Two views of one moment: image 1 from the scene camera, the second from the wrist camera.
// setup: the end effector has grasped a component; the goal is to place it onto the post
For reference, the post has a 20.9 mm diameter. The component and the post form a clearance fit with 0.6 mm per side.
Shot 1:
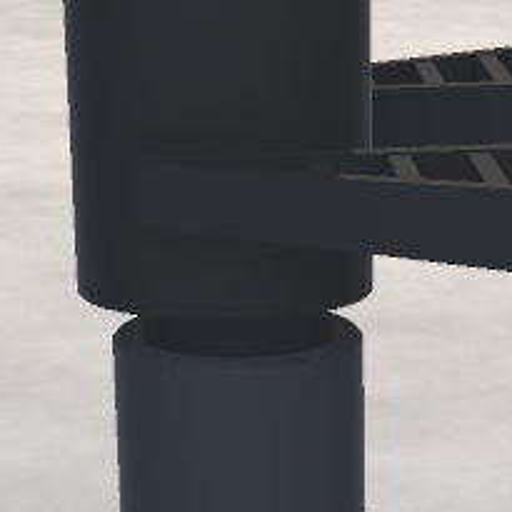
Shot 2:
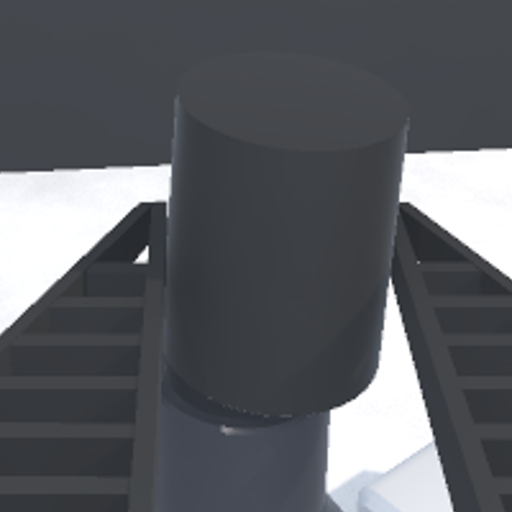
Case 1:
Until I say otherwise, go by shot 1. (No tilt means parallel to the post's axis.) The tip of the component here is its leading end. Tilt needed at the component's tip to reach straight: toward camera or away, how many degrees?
Away, 2.8°
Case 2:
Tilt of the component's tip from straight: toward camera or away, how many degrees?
Toward, 2.8°
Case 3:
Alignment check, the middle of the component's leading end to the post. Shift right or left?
Right
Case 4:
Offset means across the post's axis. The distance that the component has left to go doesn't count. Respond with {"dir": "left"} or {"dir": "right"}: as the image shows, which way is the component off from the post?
{"dir": "left"}
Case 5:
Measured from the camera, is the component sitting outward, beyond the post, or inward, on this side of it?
Outward
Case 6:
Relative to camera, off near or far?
Far
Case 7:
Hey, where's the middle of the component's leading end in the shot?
(226, 291)
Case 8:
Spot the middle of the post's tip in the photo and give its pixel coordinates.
(238, 330)
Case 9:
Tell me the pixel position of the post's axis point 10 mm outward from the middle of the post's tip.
(235, 213)
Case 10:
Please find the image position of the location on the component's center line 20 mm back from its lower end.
(219, 51)
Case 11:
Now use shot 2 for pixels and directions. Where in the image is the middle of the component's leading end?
(269, 342)
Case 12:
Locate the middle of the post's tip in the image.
(239, 366)
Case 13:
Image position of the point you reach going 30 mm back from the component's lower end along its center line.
(291, 100)
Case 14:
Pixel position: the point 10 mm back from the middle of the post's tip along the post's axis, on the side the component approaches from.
(241, 289)
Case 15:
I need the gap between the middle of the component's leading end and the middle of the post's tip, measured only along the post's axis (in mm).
2.6 mm
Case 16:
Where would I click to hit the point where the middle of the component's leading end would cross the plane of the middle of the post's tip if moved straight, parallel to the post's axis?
(268, 362)
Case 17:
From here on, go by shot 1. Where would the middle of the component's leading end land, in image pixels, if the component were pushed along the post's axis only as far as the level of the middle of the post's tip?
(227, 321)
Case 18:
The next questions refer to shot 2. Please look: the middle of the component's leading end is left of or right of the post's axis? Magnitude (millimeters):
Right, 3.3 mm
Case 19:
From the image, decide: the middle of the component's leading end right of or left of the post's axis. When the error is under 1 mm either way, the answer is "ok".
Right
